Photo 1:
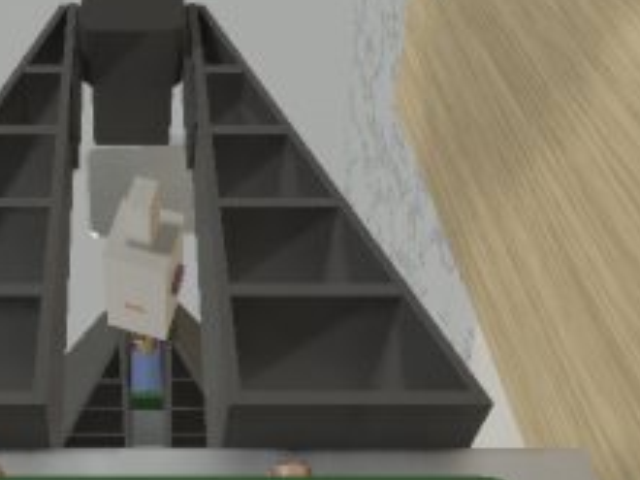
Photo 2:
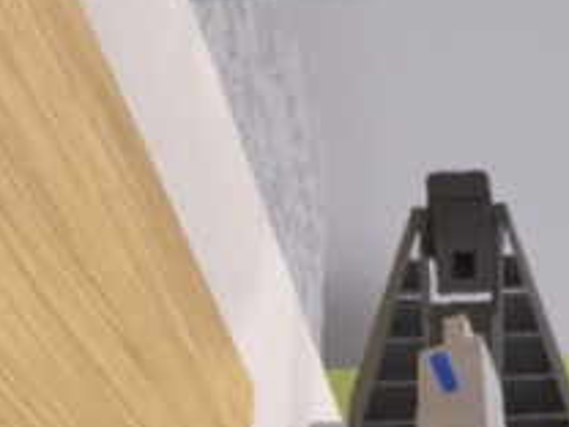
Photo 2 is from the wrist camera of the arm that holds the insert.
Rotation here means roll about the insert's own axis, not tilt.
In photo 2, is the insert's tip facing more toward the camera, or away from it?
away
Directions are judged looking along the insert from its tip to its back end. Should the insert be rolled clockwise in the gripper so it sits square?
no
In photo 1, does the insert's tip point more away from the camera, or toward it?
toward
